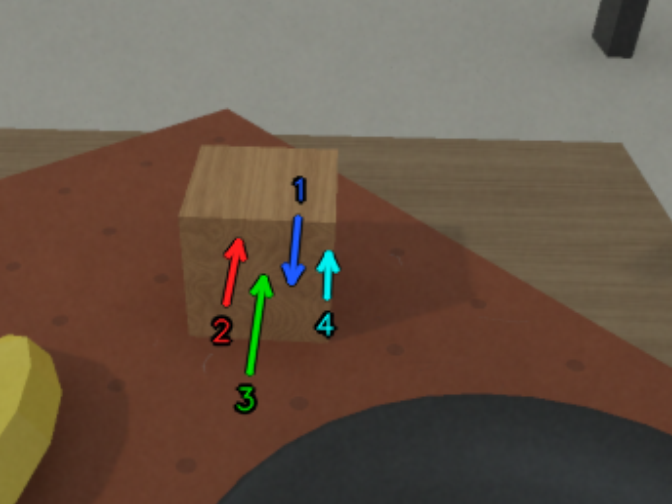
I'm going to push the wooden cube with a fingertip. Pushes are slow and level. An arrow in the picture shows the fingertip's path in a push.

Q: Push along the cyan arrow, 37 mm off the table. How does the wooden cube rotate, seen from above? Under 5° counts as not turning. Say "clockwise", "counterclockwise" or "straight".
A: counterclockwise
